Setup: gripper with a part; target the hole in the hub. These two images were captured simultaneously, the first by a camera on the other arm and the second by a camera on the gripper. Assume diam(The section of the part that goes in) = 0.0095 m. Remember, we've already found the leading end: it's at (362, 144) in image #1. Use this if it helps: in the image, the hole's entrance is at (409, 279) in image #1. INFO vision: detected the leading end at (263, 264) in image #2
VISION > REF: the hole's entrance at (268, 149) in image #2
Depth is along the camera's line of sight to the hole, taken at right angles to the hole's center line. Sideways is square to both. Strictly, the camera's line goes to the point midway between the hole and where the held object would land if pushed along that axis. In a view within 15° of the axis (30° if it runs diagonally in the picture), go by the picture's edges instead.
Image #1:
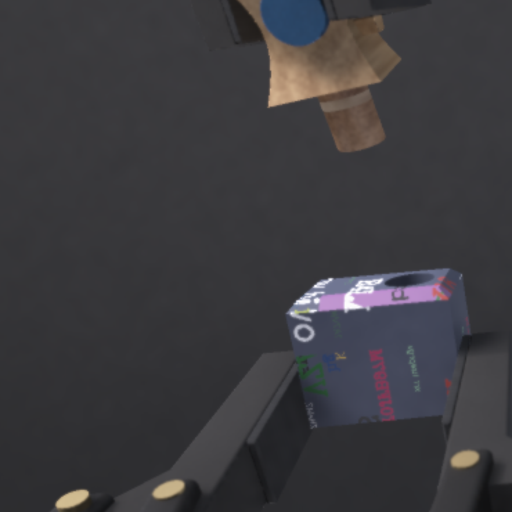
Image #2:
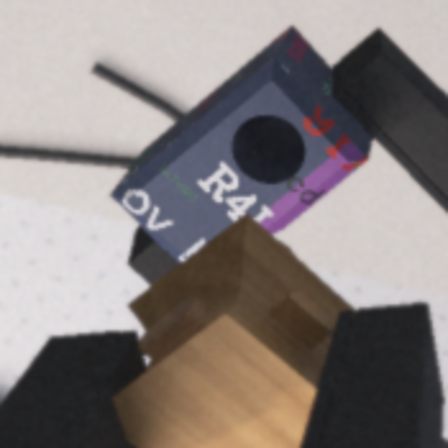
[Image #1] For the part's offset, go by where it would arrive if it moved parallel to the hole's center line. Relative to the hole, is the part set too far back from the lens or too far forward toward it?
Too far forward toward the lens, 6.4 mm.
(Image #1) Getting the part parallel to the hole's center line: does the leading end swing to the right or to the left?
Left
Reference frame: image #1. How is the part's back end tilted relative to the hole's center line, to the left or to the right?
Left
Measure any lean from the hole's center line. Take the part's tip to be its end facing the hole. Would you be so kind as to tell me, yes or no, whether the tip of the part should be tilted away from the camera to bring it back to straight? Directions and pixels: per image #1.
No
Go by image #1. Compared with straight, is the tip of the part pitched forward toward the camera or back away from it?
The tip is pitched back away from the camera.
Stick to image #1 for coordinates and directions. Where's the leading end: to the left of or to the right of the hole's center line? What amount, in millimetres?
Left, 4.7 mm
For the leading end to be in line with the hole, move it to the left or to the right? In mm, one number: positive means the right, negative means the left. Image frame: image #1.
4.7
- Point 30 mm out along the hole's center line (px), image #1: (386, 141)
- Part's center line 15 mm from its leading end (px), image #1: (334, 68)
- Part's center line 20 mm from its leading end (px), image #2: (247, 351)
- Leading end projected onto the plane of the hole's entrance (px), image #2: (287, 197)
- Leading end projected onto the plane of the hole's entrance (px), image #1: (388, 290)
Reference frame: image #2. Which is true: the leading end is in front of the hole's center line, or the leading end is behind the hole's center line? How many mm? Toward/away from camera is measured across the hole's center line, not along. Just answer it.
Behind, 5.9 mm
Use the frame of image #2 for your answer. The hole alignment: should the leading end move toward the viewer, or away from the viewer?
Toward
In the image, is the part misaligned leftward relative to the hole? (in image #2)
No
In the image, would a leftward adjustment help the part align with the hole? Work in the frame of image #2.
Yes
